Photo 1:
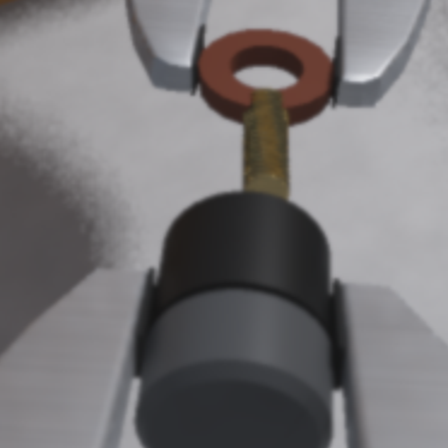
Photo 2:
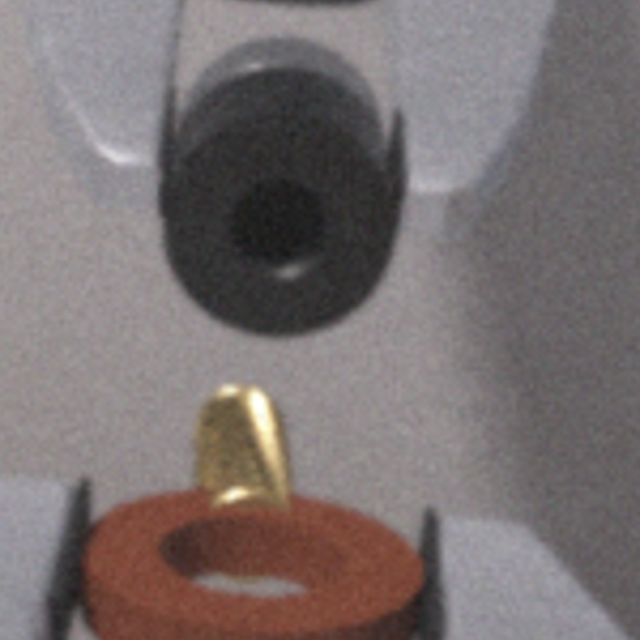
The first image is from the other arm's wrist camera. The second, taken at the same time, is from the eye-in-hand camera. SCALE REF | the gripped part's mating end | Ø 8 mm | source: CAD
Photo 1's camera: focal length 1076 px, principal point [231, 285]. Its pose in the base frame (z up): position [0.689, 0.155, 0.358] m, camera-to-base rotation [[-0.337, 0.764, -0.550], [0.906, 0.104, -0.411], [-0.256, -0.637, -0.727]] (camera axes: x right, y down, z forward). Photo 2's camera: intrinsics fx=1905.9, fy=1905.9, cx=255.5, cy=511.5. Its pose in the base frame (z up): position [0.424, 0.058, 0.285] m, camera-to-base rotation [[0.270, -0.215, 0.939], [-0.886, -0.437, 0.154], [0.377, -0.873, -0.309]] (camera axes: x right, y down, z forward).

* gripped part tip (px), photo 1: [265, 195]
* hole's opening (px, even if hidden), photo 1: [246, 257]
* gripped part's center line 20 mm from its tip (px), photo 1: [265, 118]
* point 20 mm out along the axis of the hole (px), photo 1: [252, 172]
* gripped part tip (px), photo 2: [240, 427]
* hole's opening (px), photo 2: [279, 228]
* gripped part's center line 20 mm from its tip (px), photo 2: [245, 517]
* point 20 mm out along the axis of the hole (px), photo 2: [278, 303]
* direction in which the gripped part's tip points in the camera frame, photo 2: [-0.03, -0.39, 0.92]
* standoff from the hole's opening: 26.7 mm
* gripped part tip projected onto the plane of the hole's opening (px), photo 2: [246, 314]
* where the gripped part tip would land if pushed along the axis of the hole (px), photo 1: [259, 308]

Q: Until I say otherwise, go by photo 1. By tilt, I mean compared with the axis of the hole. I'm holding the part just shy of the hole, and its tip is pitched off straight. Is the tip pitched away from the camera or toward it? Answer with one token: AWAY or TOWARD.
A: AWAY

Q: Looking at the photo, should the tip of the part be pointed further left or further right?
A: It should be pointed further left.

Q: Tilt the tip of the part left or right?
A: Left

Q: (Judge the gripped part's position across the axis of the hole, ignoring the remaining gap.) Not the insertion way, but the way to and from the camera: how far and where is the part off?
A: 9.2 mm too far from the camera

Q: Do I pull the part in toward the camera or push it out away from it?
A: Pull it in toward the camera, 9.2 mm.
